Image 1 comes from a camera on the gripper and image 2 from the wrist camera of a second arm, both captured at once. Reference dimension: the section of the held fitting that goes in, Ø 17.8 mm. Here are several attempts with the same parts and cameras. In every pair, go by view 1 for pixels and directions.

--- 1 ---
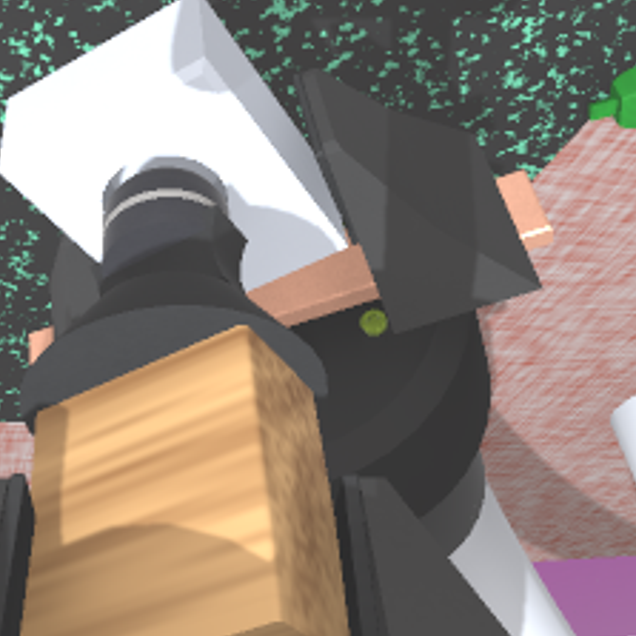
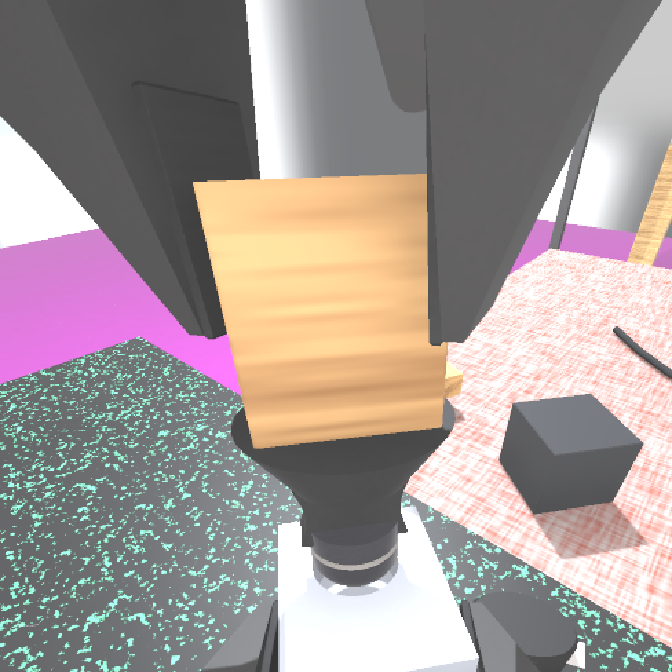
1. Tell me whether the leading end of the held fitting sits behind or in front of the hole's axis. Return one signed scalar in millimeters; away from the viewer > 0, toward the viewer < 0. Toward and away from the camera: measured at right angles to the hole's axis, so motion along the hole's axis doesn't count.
-0.1
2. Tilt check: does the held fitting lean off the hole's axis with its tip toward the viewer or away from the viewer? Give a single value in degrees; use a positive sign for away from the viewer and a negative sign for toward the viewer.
0
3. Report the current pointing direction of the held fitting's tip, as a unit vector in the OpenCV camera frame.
[-0.08, -0.71, 0.70]

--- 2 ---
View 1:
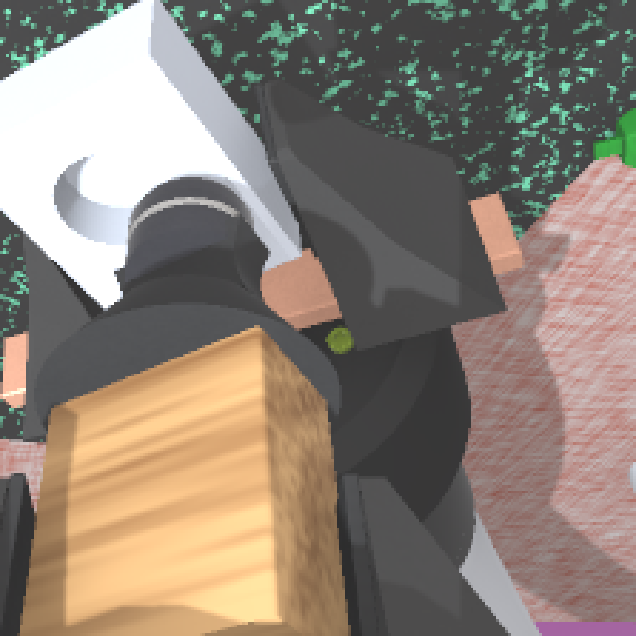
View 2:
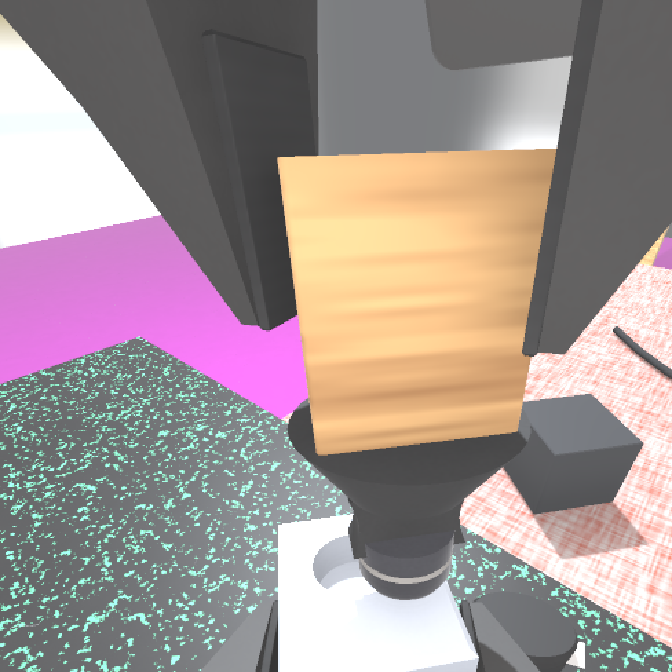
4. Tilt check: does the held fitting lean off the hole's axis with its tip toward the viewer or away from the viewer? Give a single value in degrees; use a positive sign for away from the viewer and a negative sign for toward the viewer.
0
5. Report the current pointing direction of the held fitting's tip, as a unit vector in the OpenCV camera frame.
[-0.02, -0.68, 0.73]
